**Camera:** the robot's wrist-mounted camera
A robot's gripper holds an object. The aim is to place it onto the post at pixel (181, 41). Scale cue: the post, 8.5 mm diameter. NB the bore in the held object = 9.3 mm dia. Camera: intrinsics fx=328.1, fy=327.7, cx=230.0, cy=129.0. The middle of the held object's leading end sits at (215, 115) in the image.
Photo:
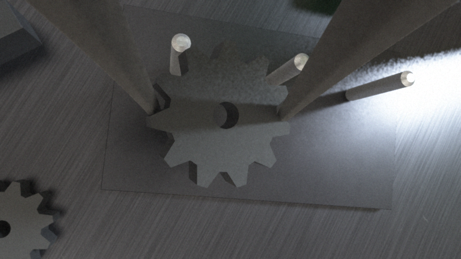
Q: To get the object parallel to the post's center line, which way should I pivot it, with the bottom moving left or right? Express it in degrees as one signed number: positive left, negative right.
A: -9
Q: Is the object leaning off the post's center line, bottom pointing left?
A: Yes
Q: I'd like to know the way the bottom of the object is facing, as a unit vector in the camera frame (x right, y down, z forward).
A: [-0.34, -0.04, 0.94]
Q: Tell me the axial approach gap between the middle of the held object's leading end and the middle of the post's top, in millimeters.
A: 22.0 mm
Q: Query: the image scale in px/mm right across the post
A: 2.3
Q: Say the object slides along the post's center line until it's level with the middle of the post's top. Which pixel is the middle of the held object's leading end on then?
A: (207, 120)
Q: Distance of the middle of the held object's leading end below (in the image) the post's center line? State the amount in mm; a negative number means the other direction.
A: 34.7
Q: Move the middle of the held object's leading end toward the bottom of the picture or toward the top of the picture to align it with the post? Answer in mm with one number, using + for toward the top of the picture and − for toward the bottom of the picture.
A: 34.7
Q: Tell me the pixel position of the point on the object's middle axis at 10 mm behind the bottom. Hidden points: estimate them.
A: (224, 115)
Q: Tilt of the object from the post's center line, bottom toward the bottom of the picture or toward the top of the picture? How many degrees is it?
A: Up, 5°
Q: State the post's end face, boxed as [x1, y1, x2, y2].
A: [176, 36, 186, 46]
